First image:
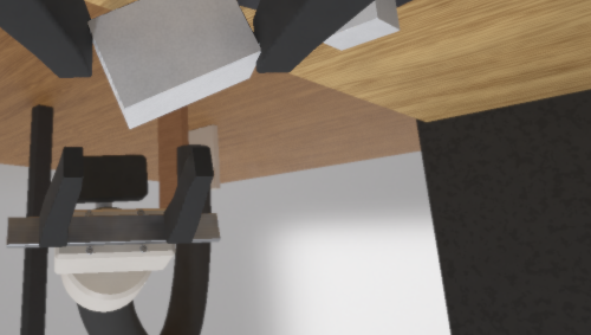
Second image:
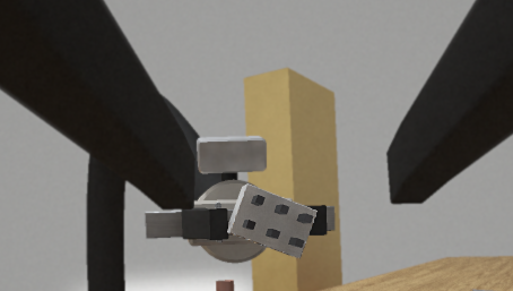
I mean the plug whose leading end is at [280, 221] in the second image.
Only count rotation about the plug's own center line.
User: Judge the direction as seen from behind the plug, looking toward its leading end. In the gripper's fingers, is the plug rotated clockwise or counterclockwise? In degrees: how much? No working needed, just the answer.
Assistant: 22.6 deg counterclockwise
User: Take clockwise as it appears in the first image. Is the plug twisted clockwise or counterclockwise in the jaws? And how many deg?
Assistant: 22.6 deg counterclockwise
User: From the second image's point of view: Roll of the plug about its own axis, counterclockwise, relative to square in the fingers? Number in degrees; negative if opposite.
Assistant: -22.6
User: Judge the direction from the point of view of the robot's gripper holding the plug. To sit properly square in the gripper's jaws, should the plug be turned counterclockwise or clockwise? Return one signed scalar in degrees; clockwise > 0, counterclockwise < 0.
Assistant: 22.6
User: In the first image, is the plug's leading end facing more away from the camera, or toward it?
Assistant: away
